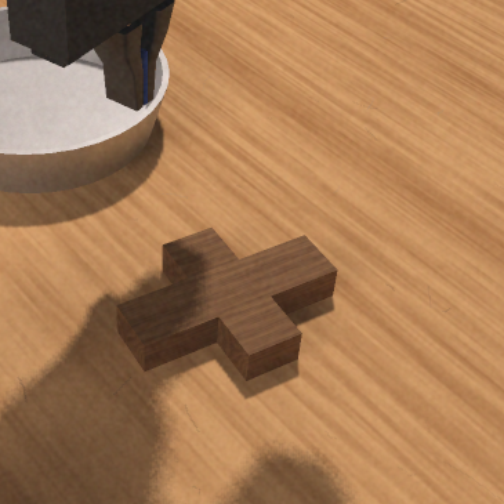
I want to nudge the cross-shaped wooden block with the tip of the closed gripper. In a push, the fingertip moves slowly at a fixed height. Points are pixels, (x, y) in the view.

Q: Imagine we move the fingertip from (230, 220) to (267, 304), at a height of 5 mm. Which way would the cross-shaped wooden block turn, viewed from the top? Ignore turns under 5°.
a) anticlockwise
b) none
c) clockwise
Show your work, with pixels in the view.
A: In the view, it goes mostly down.
The center of mass is at (228, 300). Projected to the push's height, it's at (227, 306).
The push's line passes right of the center of mass.
Pushing down, right of the center of mass, turns it clockwise.
Answer: c
